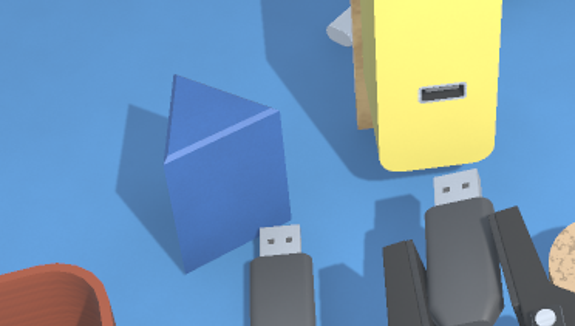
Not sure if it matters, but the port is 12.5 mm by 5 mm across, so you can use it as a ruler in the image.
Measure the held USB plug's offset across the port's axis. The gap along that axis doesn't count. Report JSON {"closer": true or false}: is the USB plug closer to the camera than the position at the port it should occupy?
{"closer": false}

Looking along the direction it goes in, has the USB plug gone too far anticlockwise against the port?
Yes

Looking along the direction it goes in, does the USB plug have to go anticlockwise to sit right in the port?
No

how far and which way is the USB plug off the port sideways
2.1 mm left

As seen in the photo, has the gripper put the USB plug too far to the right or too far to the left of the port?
It has put it too far to the left.

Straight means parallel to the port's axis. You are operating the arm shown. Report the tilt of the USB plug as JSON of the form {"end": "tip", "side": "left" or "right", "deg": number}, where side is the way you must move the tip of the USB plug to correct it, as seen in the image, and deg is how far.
{"end": "tip", "side": "left", "deg": 7}

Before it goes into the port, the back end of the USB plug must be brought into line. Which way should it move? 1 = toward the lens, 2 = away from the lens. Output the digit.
2

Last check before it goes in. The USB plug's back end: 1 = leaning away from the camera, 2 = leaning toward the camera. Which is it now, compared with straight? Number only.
2
